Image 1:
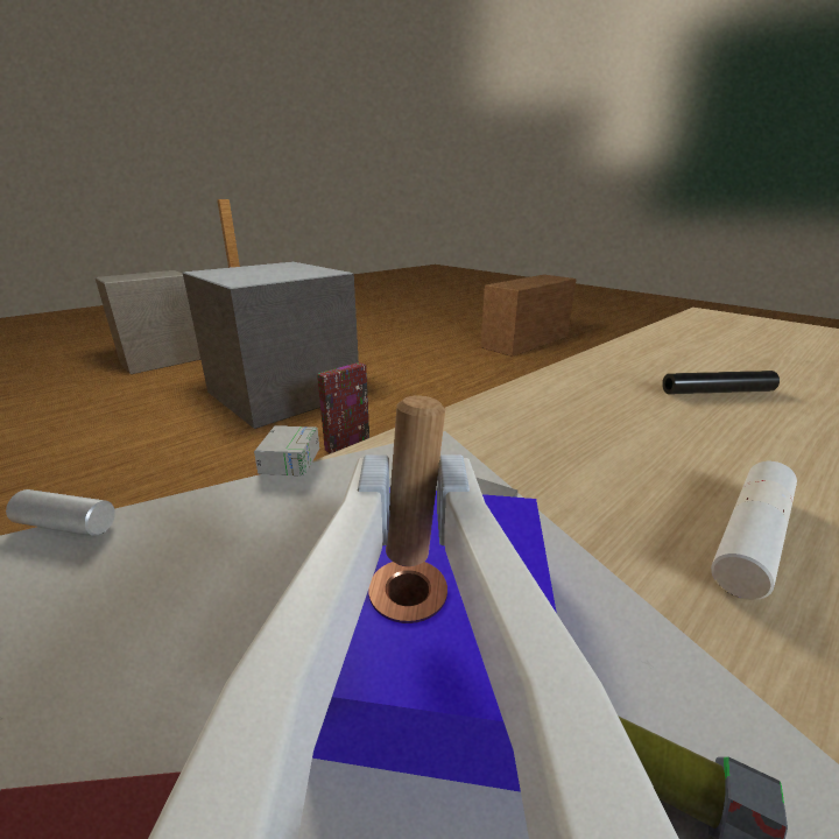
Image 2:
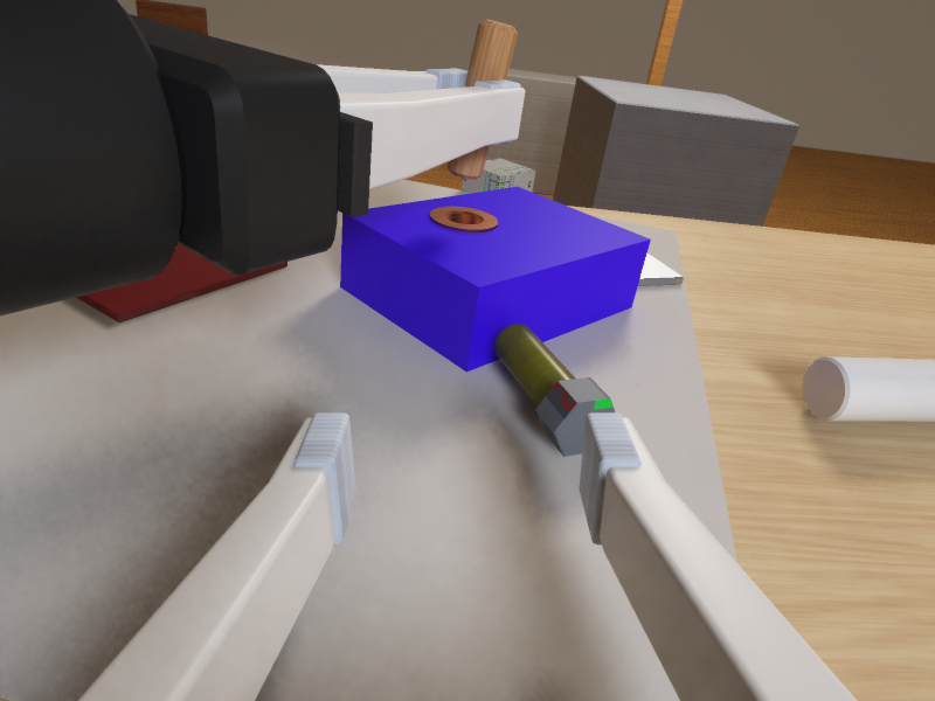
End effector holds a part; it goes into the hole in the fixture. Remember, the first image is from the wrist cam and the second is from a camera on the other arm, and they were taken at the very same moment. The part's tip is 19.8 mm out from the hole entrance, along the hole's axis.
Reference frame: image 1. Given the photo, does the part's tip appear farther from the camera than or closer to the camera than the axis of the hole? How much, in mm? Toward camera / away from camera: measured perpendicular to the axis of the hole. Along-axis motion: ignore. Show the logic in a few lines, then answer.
Image 1: bottom at [406, 555], hole at [408, 587]
Image 2: bottom at [463, 174], hole at [464, 217]
Let g be the gap along the axis, d the offset away from image 1's camera, and s the offset to the right in image 1
s ≈ -0.4 mm
In image 1 it looks 10.8 mm out along the axis: 0.69 g + 0.73 d = 10.8
In image 2 it looks 17.9 mm out along the axis: 0.95 g + 0.25 d - 0.18 s = 17.9
Solving: g = 19.8 mm, d = -3.9 mm
Answer: 3.9 mm closer
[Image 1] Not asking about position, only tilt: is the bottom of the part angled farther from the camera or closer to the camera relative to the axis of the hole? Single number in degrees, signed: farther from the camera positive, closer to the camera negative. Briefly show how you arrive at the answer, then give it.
If it were straight, the part would be seen about 47° from end-on
It's seen about 51° from end-on
Its top leans 51 - 47 = 4° farther from the camera, so its bottom points closer to the camera
Answer: -4
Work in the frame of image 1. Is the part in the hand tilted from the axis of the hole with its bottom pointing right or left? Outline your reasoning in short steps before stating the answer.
Bottom at [406, 555]
50 mm back along its center line: [418, 431]
If it were straight, that would be at [405, 435]
The difference has a component of 13.3 px right
At about 3.1 px/mm, that's 13.3 / 3.1 = 4.3 mm
Its top leans asin(4.3 / 50) = 5° that way, so its bottom points left
Answer: left
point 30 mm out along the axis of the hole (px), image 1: [407, 526]
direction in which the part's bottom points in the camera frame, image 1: [-0.08, 0.93, 0.36]
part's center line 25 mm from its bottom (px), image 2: [477, 115]
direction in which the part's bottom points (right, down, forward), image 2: [-0.23, 0.85, 0.48]
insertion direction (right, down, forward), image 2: [-0.13, 0.86, 0.49]
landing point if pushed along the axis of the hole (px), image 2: [458, 218]
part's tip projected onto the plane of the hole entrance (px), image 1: [407, 595]
